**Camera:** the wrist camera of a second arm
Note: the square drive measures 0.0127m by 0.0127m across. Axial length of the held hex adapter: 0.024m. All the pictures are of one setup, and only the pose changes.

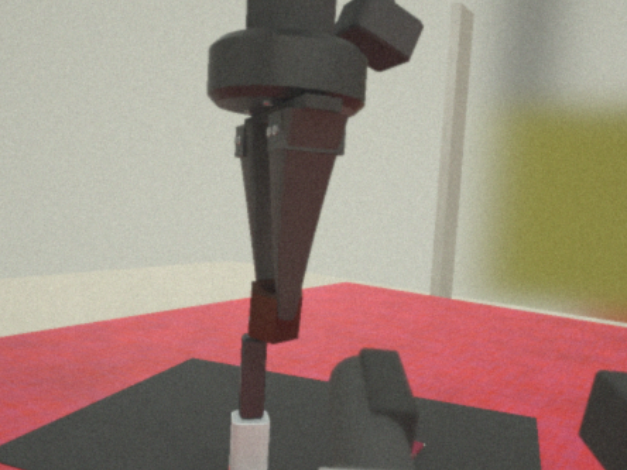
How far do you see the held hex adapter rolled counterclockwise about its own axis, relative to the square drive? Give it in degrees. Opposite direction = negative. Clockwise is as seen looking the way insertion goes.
25.0

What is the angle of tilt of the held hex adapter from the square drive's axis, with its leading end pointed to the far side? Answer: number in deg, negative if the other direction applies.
12.9

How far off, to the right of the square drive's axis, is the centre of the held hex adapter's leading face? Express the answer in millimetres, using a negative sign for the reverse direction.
9.4

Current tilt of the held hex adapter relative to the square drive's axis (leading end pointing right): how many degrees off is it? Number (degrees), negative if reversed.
-2.1
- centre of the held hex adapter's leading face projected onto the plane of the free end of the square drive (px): [272, 338]
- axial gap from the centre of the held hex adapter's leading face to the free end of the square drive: 4.1 mm

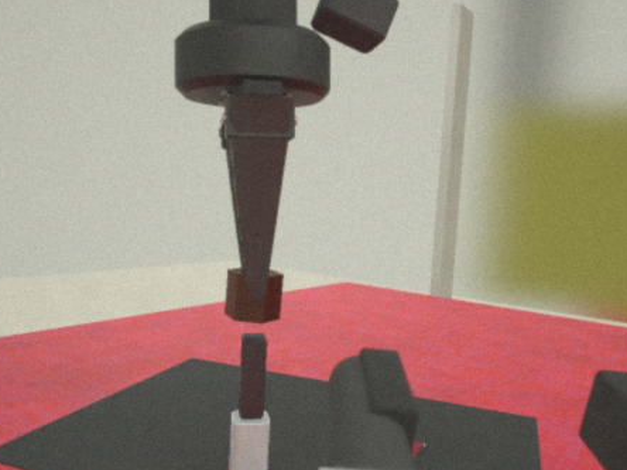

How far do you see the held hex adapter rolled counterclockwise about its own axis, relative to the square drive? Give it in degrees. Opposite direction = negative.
-13.3

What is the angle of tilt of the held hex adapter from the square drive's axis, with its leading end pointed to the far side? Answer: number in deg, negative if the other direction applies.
1.2

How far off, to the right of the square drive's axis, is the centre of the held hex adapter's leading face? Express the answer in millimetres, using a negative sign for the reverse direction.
-1.8

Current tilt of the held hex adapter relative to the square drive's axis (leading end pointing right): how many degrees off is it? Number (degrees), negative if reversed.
-1.8
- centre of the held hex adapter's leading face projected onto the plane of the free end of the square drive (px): [251, 334]
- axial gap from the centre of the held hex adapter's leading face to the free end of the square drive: 9.8 mm

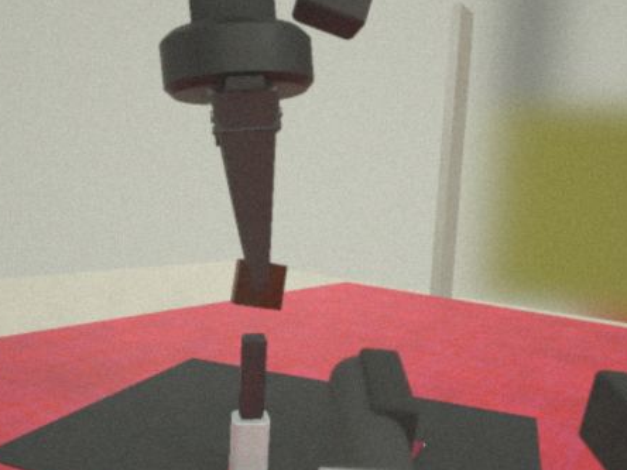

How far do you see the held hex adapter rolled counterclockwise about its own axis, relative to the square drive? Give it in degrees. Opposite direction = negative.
-26.5

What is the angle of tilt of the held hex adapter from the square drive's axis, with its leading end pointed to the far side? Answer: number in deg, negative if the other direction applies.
-9.8

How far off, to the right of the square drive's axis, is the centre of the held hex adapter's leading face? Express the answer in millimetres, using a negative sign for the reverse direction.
-0.4

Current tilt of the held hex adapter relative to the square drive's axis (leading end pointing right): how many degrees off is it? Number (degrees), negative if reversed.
-5.9
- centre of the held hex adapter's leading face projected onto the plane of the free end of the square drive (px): [254, 332]
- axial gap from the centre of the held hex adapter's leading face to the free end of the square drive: 13.9 mm

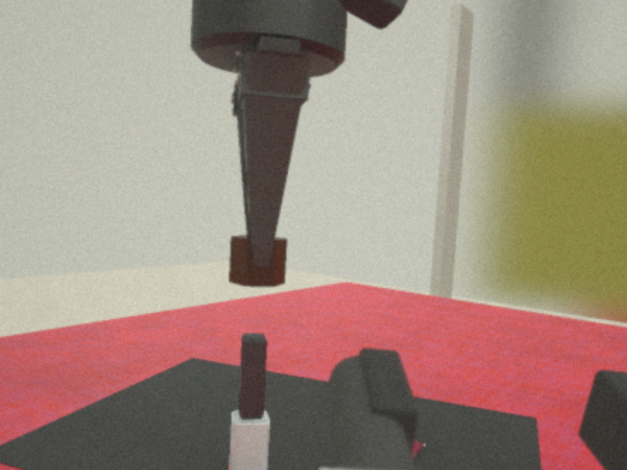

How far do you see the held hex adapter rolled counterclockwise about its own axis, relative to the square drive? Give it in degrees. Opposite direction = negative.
0.0

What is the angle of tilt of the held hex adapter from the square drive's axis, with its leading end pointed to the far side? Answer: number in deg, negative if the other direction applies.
0.0

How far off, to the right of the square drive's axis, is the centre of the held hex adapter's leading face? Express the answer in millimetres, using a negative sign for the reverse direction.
0.0

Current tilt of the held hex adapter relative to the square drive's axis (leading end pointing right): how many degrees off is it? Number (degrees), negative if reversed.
0.0
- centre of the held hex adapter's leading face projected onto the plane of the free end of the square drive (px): [254, 335]
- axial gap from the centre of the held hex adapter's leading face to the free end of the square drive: 27.9 mm

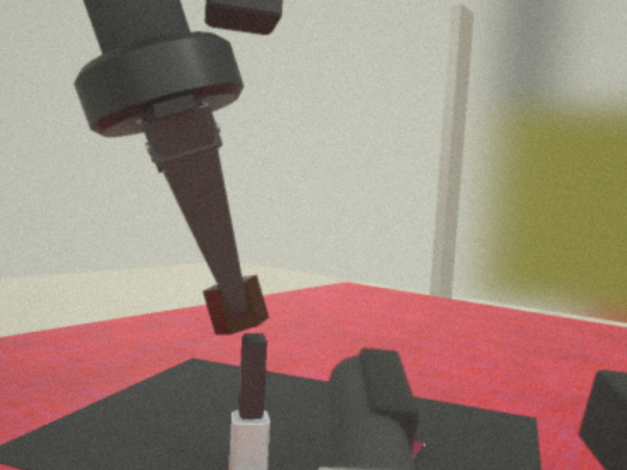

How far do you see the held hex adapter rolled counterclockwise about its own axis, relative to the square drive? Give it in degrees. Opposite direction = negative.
1.0

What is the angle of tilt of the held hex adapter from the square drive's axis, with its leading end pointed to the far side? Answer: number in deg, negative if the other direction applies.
-2.4

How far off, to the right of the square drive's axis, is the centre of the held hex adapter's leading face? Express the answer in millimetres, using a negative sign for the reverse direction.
-6.5

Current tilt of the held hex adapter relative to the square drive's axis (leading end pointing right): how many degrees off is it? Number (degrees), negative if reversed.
18.6
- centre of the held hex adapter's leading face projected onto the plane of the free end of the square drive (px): [242, 335]
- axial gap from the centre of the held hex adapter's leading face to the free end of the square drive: 4.7 mm

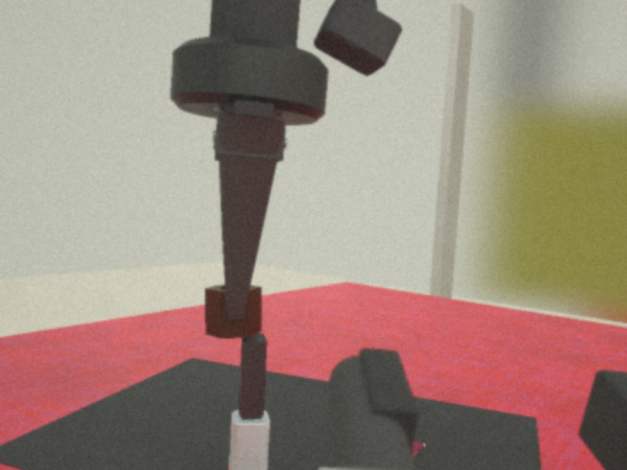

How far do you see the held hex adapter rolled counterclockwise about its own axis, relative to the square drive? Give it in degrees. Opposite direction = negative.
1.3

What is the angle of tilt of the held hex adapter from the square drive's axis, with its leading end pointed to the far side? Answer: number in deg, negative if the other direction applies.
-1.9

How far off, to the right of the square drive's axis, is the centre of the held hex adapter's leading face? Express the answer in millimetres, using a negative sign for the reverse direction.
-10.8

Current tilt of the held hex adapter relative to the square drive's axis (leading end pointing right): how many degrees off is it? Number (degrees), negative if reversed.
3.3
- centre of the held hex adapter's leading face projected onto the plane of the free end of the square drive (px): [233, 334]
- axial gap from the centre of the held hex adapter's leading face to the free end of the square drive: 1.0 mm
